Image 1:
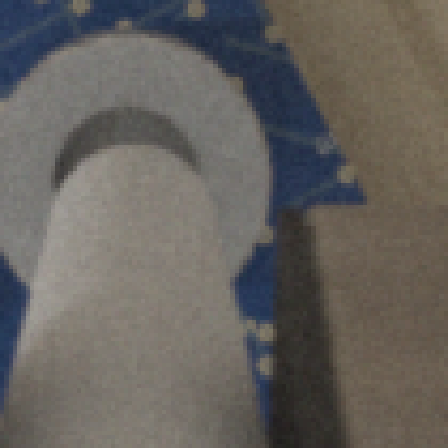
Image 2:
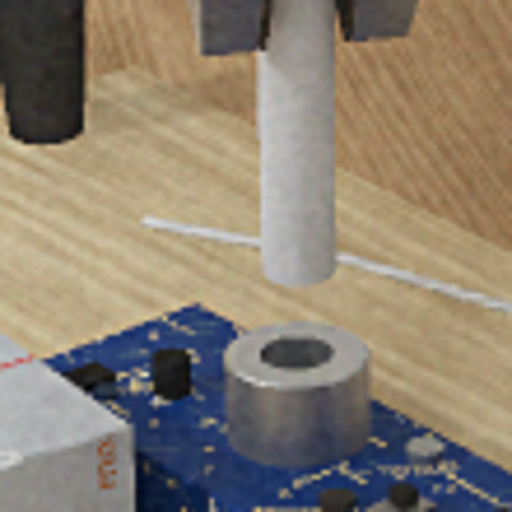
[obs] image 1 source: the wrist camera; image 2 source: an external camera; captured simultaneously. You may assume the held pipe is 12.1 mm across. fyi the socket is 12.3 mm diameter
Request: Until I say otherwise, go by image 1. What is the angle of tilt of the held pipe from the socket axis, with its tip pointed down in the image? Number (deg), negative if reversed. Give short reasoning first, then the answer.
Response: Tip at [133, 226]
30 mm back along its center line: [132, 345]
If it were straight, that would be at [134, 318]
The difference has a component of 27.1 px down in the image
At about 18.47 px/mm, that's 27.1 / 18.47 = 1.5 mm
Its back end leans asin(1.5 / 30) = 3° that way, so its tip points up in the image
Answer: -3
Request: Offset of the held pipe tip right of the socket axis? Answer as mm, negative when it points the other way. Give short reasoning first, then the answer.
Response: Tip at [133, 226], socket at [127, 180]
Gap along the axis ≈ 15.9 mm
Pushed straight in, it lands at [133, 194]
Its miss has a component of 5.9 px right
Scale that way ≈ 11.98 px/mm
Offset = 5.9 / 11.98 = 0.5 mm
Answer: +0.5
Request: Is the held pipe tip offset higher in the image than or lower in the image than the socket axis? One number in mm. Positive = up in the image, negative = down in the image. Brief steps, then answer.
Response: Tip at [133, 226], socket at [127, 180]
Gap along the axis ≈ 15.9 mm
Pushed straight in, it lands at [133, 194]
Its miss has a component of 14.3 px down in the image
Scale that way ≈ 12.1 px/mm
Offset = 14.3 / 12.1 = 1.2 mm
Answer: -1.2
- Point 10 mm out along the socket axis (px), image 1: [126, 198]
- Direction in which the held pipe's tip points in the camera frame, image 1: [0.00, 0.01, 1.00]
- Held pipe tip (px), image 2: [299, 268]
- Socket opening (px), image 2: [296, 353]
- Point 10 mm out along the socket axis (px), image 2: [295, 298]
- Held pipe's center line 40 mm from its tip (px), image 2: [296, 43]
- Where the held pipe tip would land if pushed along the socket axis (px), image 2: [301, 356]
